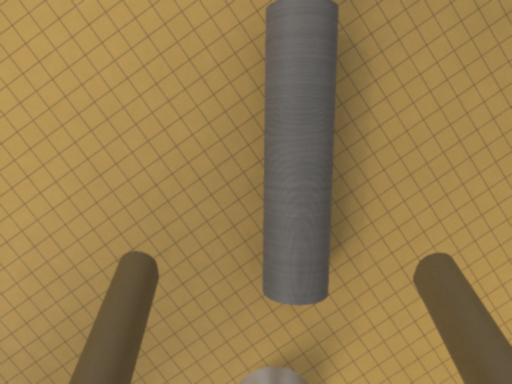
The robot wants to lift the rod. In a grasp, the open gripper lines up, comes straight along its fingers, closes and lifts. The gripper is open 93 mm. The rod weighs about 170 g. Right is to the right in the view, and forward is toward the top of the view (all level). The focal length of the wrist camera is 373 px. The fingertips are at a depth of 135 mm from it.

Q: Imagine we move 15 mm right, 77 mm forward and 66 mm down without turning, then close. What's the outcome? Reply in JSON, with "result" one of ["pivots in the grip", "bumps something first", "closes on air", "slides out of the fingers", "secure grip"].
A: {"result": "slides out of the fingers"}

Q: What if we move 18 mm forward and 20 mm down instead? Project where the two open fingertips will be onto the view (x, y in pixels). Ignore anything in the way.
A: (168, 210) and (395, 212)

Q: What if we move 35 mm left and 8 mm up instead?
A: (47, 279) and (323, 279)
